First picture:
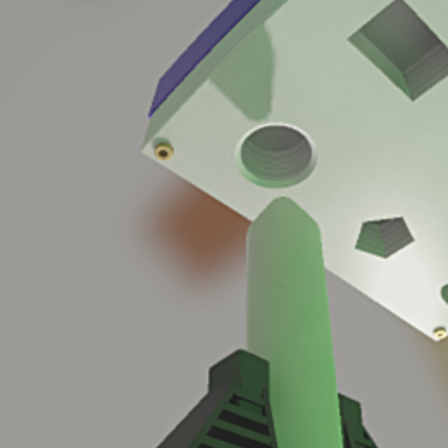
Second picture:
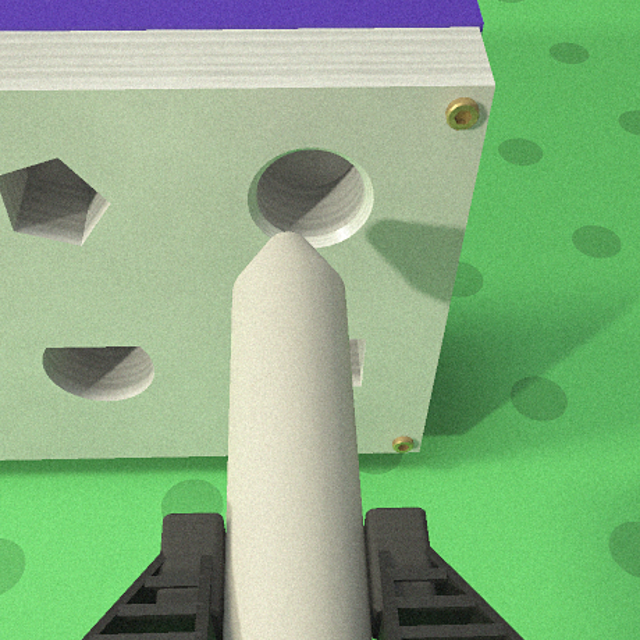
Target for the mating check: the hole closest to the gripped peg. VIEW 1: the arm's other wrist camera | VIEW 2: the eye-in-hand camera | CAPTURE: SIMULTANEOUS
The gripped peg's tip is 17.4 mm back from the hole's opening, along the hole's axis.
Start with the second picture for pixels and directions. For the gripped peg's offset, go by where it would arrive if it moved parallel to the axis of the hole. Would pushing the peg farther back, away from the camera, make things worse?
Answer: No
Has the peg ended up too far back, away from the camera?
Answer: No
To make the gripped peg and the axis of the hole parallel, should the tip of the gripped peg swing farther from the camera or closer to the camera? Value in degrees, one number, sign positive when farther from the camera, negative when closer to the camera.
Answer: 1.4
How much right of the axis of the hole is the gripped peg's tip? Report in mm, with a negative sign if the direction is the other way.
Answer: -5
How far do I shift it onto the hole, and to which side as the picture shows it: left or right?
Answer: 5 mm to the right
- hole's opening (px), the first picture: (276, 157)
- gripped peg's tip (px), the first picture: (282, 206)
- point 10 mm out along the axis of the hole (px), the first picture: (276, 177)
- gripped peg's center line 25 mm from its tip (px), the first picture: (285, 267)
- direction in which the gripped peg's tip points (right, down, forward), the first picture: [-0.04, -0.79, 0.61]
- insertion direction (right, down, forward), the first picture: [-0.03, -0.80, 0.60]
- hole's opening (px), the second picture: (310, 200)
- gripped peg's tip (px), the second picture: (287, 247)
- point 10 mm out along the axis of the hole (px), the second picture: (312, 232)
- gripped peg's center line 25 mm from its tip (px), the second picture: (290, 345)
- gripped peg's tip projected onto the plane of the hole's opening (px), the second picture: (286, 190)
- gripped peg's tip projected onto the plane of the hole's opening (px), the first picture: (281, 170)
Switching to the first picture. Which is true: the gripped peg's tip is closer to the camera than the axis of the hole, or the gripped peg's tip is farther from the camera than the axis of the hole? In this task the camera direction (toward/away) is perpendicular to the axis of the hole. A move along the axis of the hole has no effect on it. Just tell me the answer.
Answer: farther
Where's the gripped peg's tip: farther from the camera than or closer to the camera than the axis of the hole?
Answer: farther
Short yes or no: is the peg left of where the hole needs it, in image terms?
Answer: No
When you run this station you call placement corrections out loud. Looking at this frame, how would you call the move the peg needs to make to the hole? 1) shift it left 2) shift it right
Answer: 1
